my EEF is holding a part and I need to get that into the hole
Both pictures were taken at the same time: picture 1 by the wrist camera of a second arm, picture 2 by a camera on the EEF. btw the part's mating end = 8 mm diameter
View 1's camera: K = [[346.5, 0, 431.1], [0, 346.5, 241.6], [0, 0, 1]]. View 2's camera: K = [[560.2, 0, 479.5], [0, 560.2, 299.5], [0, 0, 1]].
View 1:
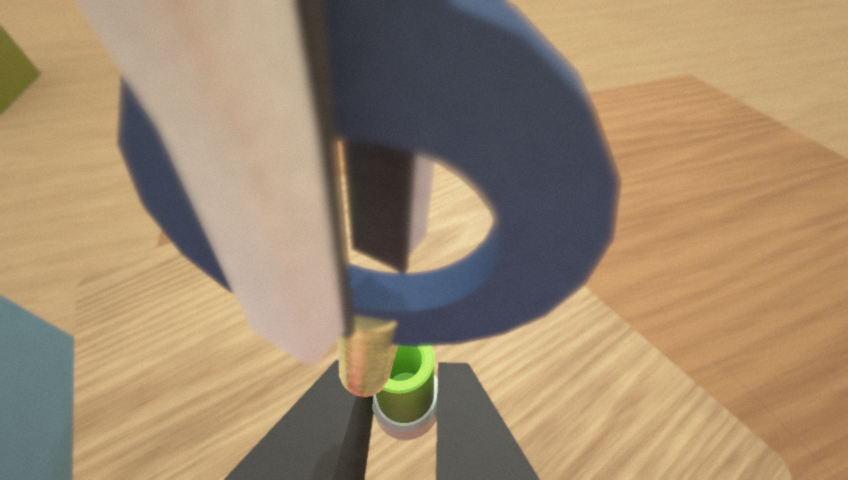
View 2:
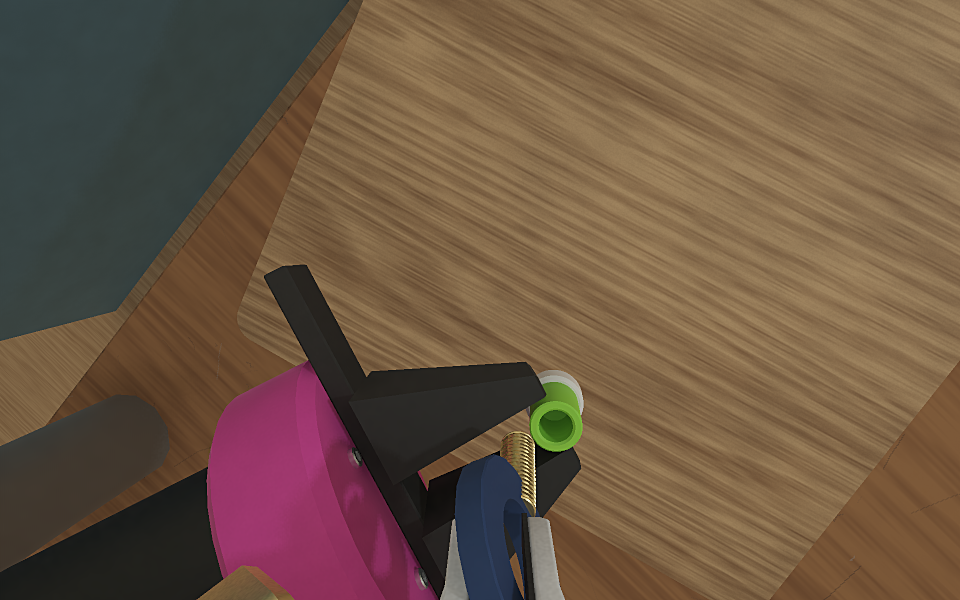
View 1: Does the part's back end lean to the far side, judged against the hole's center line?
No
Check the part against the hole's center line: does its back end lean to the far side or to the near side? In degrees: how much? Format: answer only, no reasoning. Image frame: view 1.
8 deg to the near side
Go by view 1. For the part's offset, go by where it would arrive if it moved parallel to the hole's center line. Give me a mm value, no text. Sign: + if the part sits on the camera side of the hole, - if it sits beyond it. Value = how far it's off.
6.3
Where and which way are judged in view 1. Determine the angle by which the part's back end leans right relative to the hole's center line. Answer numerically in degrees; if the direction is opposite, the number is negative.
9
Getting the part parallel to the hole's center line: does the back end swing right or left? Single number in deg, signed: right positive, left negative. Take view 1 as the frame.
-9
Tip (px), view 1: [365, 371]
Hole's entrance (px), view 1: [400, 358]
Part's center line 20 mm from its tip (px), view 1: [372, 307]
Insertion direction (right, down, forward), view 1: [0.01, 0.71, 0.70]
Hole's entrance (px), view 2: [555, 427]
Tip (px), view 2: [517, 444]
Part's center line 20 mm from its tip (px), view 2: [515, 505]
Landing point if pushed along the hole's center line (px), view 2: [519, 425]
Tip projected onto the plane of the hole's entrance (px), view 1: [374, 399]
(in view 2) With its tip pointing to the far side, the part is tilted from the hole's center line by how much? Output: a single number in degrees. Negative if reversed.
-12
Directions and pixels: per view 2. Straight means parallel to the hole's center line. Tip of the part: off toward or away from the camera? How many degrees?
Toward, 12°
